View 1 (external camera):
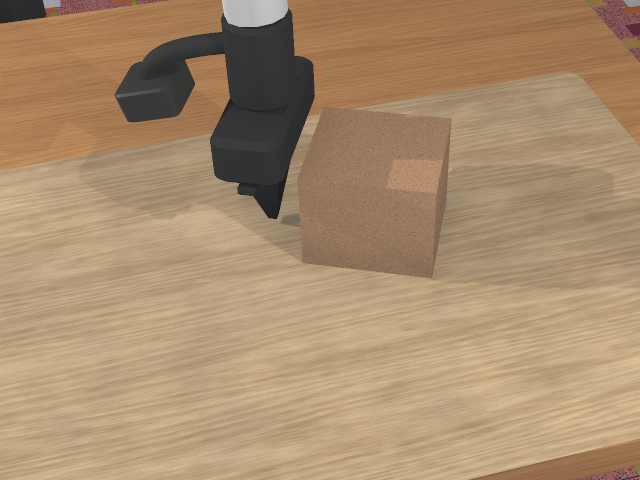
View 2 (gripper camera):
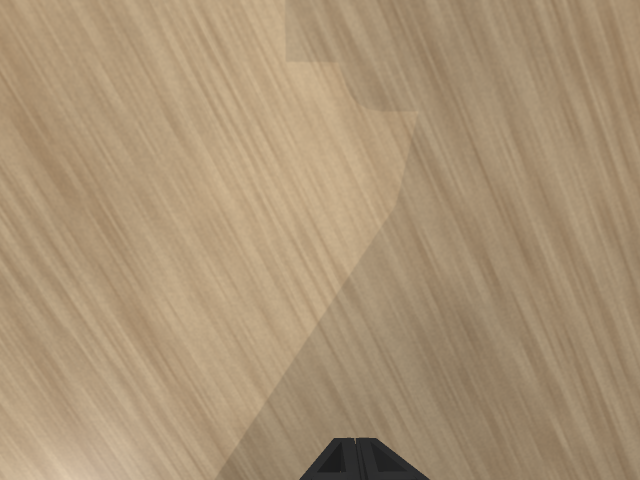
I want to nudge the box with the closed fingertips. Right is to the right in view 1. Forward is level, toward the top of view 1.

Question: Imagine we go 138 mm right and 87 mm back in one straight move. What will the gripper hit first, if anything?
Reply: The box
